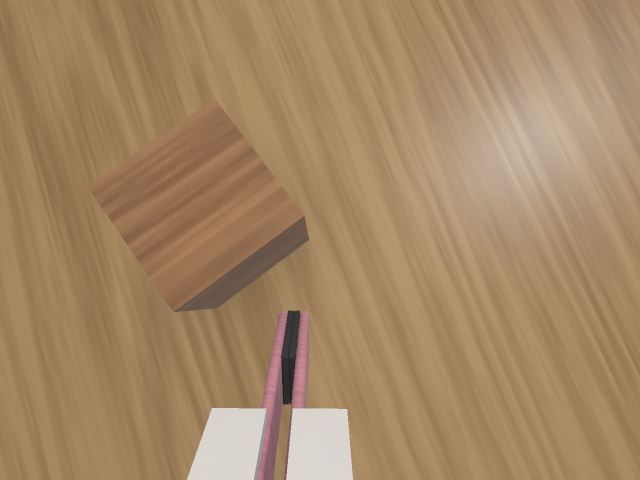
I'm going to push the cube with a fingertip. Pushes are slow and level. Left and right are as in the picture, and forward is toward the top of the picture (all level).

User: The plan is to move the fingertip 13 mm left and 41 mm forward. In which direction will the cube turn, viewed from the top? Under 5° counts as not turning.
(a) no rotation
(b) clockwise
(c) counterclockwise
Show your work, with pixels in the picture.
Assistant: The push goes from (294, 332) to (263, 227).
In the picture, it goes mostly up.
The center of mass is at (216, 217). Projected to the push's height, it's at (205, 208).
The push's line passes right of the center of mass.
Pushing up, right of the center of mass, turns it counterclockwise.
Answer: c

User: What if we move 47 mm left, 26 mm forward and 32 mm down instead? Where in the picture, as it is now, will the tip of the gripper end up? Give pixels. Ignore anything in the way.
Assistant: (201, 270)

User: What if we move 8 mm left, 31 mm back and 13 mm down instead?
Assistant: (277, 406)

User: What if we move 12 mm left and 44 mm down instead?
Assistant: (277, 324)
